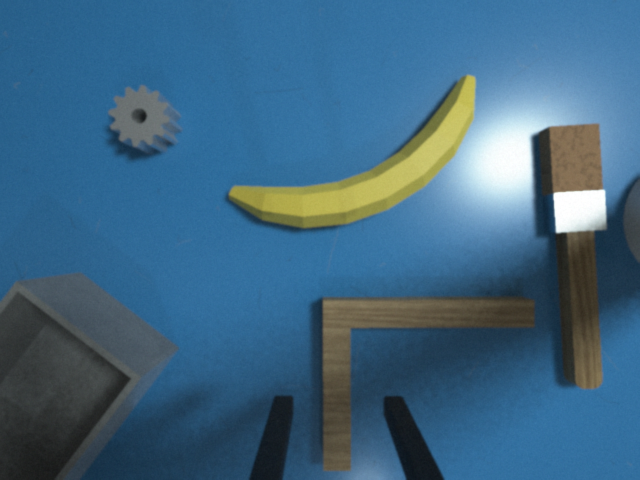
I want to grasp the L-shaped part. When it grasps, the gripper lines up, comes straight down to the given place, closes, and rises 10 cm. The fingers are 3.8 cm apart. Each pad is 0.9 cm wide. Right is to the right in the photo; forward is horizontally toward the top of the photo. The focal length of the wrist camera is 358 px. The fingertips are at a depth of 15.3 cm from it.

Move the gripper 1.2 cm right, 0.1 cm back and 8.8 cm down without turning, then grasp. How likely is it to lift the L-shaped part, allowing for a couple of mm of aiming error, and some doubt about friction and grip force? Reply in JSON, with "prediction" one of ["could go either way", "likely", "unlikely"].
{"prediction": "could go either way"}
